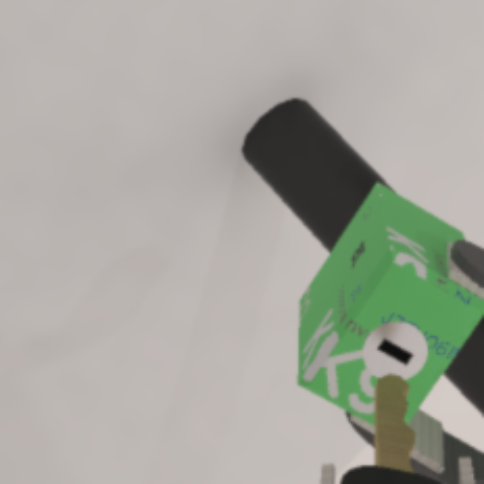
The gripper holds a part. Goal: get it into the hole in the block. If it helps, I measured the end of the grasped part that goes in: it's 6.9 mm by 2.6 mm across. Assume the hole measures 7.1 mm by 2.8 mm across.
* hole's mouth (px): (395, 351)
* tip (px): (393, 380)
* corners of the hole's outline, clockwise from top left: (384, 337), (414, 354), (406, 365), (376, 349)
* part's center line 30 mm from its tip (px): (397, 471)
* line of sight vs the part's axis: 28.0°
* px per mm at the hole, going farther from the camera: 4.6
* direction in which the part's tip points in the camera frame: [-0.03, -0.22, 0.97]
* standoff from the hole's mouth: 10.6 mm
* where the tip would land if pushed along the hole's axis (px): (389, 354)

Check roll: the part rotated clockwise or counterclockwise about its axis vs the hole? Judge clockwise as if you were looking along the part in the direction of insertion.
counterclockwise

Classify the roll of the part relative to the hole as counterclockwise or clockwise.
counterclockwise

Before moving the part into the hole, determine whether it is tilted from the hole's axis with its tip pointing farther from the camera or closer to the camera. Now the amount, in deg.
farther, 0.7°

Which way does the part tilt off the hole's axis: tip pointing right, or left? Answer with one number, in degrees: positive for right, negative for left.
3.3

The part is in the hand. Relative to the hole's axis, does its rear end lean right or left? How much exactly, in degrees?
left, 3.3°
